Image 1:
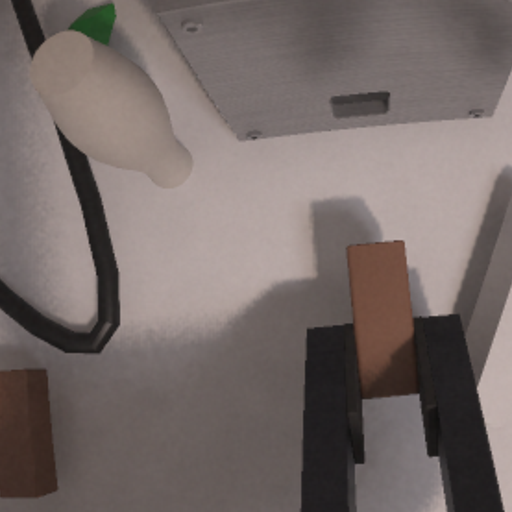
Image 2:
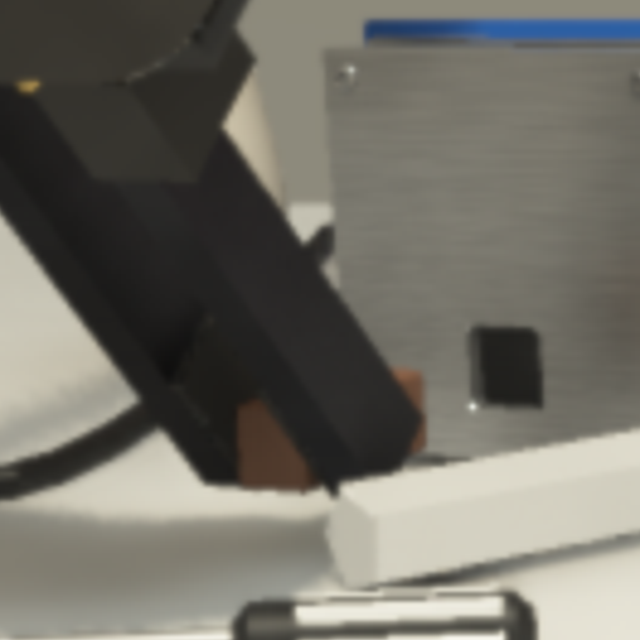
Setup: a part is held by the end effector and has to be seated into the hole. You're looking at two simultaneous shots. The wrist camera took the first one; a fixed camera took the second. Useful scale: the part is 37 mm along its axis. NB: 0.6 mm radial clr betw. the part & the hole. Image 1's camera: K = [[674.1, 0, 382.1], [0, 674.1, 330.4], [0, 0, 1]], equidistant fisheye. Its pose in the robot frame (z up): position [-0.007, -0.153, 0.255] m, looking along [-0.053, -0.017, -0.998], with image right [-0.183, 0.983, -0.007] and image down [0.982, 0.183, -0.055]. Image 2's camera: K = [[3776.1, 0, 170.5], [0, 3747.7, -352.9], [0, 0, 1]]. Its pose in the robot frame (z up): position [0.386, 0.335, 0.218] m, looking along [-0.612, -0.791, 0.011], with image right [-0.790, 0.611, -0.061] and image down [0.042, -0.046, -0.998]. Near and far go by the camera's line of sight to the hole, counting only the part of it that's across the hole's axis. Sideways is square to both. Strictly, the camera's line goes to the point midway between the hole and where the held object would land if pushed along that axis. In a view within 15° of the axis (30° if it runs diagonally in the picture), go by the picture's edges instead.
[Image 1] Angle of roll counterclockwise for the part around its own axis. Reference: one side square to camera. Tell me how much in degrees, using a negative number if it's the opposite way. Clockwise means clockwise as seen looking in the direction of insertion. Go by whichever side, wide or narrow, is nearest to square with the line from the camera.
0

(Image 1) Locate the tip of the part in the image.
(375, 247)

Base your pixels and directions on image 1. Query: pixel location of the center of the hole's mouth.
(360, 105)

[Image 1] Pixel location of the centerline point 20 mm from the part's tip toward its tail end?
(383, 328)

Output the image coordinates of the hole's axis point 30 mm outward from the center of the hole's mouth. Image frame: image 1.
(371, 216)

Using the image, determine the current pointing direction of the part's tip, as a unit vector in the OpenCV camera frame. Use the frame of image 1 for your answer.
[-0.10, -0.99, 0.06]

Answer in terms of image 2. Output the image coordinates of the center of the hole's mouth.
(504, 369)

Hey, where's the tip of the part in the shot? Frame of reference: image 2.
(391, 407)

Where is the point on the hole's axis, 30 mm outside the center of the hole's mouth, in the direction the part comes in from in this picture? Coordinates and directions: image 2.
(415, 400)

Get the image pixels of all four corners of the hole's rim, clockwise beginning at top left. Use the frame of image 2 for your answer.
(466, 325), (538, 329), (543, 413), (471, 408)

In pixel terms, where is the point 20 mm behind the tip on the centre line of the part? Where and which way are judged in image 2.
(327, 430)

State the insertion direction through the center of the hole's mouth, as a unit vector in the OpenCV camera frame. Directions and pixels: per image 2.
[0.59, -0.03, 0.81]

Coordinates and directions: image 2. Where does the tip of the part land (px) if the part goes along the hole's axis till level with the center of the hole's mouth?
(506, 367)

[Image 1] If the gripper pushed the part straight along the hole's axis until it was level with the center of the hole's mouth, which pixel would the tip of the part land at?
(361, 105)

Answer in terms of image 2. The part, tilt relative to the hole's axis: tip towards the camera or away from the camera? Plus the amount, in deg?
0 degrees
